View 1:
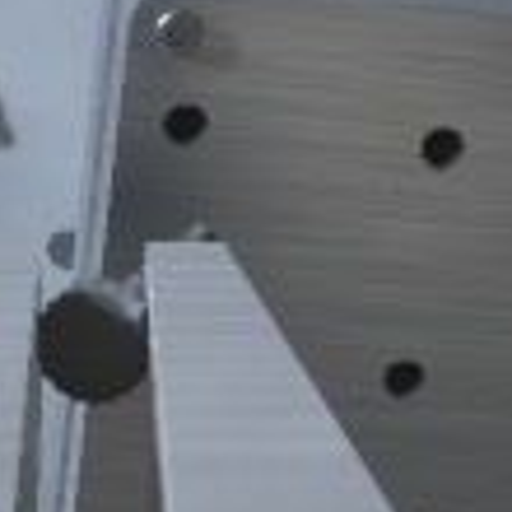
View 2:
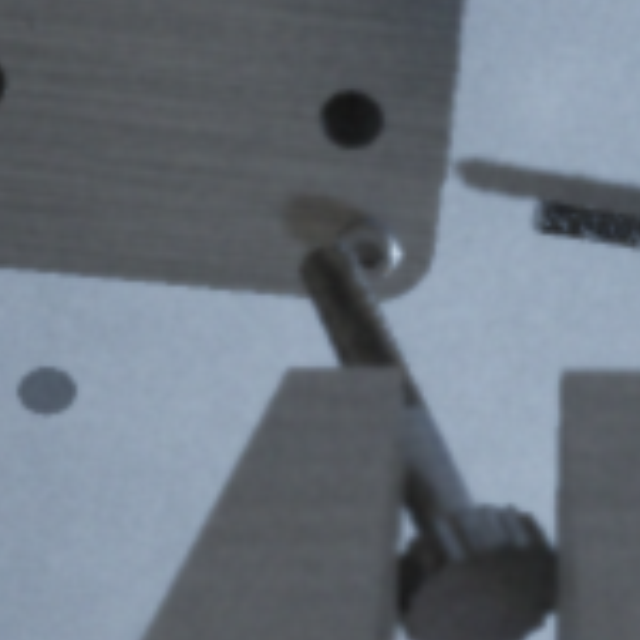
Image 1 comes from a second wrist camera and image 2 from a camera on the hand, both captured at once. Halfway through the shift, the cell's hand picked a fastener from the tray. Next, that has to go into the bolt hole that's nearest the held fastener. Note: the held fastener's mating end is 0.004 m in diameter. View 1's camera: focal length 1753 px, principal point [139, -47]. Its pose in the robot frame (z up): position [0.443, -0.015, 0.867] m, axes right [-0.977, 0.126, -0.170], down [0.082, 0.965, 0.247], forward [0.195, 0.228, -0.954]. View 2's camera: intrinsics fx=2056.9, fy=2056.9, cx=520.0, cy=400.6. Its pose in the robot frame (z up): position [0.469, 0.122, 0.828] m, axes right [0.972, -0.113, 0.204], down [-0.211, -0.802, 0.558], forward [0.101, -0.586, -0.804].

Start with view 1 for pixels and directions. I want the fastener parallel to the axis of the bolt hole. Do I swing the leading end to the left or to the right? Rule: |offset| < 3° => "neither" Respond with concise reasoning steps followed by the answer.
Leading end at [199, 243]
30 mm back along its center line: [95, 341]
If it were straight, that would be at [221, 404]
The difference has a component of 116.2 px to the left
At about 12.43 px/mm, that's 116.2 / 12.43 = 9.3 mm
Its tail end leans asin(9.3 / 30) = 18° that way, so its leading end points to the right
Answer: Left
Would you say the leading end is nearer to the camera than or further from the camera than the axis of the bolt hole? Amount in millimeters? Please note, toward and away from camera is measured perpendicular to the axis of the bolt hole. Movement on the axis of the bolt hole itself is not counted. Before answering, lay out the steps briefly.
View 1: leading end at [199, 243], bolt hole at [186, 124]
View 2: leading end at [326, 264], bolt hole at [351, 120]
Let g be the gap along the axis, d the offset away from view 1's camera, and s the offset to the right in view 1
s ≈ -0.2 mm
In view 1 it looks 11.5 mm out along the axis: 0.37 g + 0.93 d = 11.5
In view 2 it looks 9.6 mm out along the axis: 0.44 g - 0.86 d + 0.26 s = 9.6
Solving: g = 25.9 mm, d = 2.0 mm
Answer: Further, 2.0 mm
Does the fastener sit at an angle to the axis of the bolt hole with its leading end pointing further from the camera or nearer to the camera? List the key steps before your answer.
Leading end at [199, 243]
30 mm back along its center line: [95, 341]
If it were straight, that would be at [221, 404]
The difference has a component of 66.2 px nearer to the camera
At about 11.16 px/mm, that's 66.2 / 11.16 = 5.9 mm
Its tail end leans asin(5.9 / 30) = 11° that way, so its leading end points further from the camera
Answer: Further
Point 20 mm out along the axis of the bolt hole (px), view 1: [196, 198]
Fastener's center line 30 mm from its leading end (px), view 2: [475, 582]
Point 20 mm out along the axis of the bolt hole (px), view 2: [334, 246]
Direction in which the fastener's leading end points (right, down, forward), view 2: [-0.34, -0.64, 0.69]
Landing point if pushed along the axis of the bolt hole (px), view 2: [350, 95]
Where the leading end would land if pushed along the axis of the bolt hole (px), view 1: [186, 142]
